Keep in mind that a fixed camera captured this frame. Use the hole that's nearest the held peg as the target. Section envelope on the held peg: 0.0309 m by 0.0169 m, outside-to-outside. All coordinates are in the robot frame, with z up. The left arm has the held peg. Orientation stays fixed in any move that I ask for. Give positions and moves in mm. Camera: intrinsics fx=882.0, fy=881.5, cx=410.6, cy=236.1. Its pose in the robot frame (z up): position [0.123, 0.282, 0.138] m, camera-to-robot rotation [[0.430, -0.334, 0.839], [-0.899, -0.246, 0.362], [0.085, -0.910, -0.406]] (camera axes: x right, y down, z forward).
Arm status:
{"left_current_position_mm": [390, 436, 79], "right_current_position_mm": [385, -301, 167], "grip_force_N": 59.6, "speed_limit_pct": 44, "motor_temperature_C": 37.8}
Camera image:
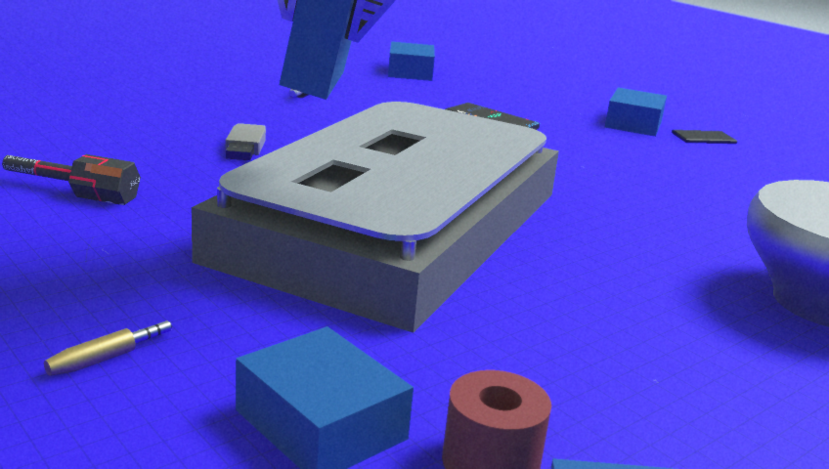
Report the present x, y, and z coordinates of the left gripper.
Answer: [390, 436, 79]

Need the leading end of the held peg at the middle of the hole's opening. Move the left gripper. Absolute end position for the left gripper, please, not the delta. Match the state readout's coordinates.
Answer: [398, 430, 41]

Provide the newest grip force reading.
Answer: 59.6 N

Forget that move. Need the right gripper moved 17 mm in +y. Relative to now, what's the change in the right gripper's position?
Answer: [0, 17, 0]
